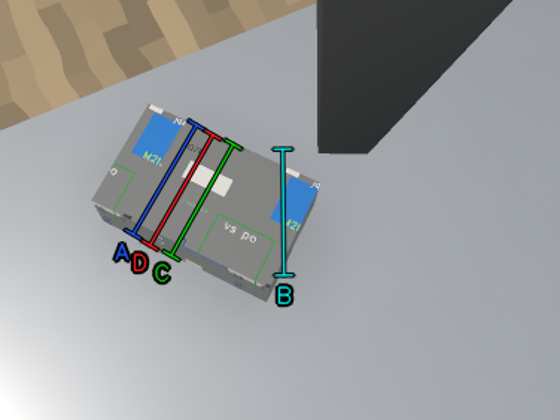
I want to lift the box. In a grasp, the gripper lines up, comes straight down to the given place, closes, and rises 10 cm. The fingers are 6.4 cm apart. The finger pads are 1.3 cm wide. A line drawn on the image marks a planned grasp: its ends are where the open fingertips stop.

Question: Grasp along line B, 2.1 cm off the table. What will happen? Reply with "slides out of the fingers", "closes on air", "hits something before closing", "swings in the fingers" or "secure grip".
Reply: hits something before closing
